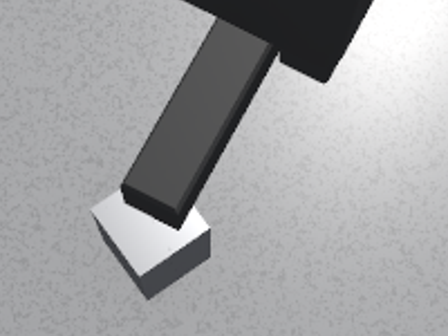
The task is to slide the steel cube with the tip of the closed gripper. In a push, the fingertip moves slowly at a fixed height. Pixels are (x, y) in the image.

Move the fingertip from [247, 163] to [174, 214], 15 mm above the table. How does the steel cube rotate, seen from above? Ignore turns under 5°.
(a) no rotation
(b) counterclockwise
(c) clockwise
a
